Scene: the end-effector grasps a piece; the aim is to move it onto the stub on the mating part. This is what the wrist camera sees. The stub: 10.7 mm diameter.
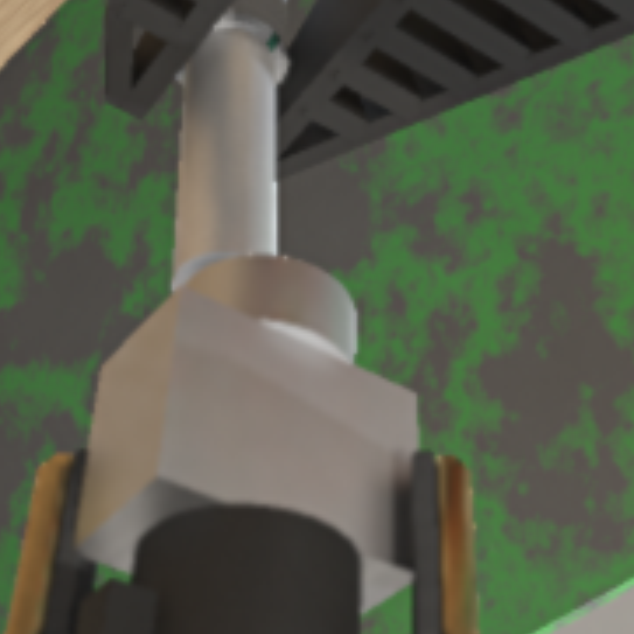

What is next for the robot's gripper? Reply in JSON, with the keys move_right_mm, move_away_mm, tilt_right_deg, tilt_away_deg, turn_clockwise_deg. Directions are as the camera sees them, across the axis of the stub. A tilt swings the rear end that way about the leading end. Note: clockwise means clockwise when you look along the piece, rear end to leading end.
{"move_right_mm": -4.2, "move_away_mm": 0.5, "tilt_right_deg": 3, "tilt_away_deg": -2, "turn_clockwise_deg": 0}

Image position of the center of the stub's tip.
(224,288)

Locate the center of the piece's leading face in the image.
(266,313)

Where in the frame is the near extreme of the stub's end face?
(224,251)

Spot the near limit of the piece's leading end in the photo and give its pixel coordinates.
(267,252)

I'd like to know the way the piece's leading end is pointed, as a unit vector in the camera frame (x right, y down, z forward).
[-0.01, -0.77, 0.63]

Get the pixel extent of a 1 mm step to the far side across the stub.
6.7

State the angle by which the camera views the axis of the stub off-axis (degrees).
46 deg

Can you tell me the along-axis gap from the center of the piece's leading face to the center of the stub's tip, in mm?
3.8 mm

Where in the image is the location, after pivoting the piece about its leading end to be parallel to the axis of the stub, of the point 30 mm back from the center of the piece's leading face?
(266,567)

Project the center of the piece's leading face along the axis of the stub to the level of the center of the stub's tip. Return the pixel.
(266,285)
